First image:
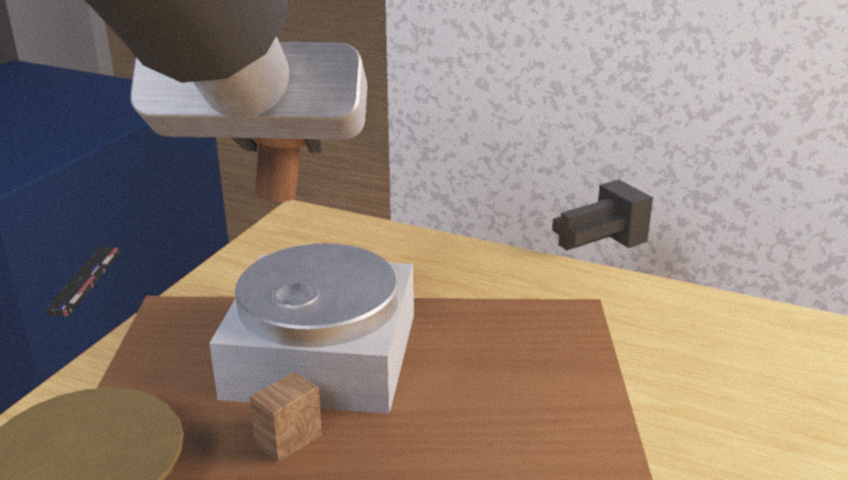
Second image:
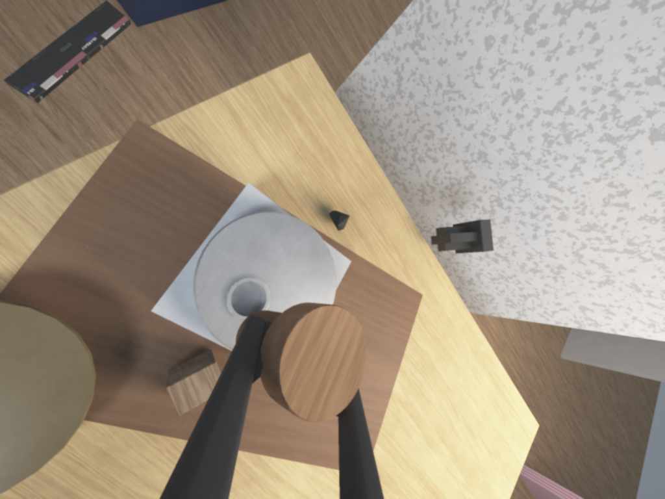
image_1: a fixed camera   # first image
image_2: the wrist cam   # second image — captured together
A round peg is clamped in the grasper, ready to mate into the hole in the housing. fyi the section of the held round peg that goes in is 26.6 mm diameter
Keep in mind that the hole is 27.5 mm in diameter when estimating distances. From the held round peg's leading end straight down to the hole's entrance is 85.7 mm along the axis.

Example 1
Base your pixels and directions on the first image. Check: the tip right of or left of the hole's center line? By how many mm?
Left, 8.0 mm

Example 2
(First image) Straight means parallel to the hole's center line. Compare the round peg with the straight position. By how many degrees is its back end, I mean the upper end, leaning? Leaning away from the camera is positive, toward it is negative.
+5°

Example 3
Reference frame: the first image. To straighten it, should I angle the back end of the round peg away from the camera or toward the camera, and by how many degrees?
Toward the camera, 5 degrees

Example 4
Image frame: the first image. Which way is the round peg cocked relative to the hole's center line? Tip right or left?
Left

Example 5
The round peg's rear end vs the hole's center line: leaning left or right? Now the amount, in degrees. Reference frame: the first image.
Right, 9 deg

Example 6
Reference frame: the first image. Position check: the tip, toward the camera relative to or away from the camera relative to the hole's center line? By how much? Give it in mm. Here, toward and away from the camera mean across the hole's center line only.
Toward, 13.2 mm

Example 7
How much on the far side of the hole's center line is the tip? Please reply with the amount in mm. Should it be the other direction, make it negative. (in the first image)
-13.2

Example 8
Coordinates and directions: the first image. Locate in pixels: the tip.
[275, 194]

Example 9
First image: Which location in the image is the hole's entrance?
[295, 293]

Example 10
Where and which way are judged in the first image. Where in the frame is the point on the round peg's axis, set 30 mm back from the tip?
[278, 151]

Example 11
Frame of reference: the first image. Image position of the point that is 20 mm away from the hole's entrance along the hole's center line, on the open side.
[293, 269]

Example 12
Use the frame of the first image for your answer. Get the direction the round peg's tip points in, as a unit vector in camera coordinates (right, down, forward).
[-0.14, 0.92, 0.37]

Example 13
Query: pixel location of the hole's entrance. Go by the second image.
[249, 298]

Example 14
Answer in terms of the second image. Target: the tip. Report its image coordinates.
[262, 337]

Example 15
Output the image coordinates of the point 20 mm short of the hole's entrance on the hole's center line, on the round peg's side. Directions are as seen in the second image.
[255, 301]

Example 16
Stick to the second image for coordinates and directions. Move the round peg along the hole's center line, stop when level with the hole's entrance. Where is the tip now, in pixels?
[234, 313]

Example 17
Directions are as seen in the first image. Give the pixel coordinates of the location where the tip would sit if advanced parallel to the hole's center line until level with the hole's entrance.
[285, 304]

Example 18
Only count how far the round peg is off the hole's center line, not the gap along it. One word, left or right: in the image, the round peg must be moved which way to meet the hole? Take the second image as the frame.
right

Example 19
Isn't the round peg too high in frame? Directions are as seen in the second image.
No

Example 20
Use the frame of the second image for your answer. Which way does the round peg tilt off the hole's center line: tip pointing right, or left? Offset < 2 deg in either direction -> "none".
Left

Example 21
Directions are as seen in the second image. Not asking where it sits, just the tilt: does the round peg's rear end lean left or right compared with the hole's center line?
Right
